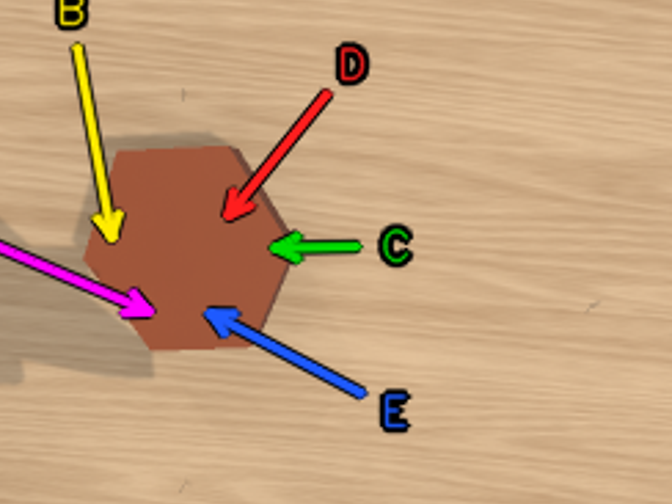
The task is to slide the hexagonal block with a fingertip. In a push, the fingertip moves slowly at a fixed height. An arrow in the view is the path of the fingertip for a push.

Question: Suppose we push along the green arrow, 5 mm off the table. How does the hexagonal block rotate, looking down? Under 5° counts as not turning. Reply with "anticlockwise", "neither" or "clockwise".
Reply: neither
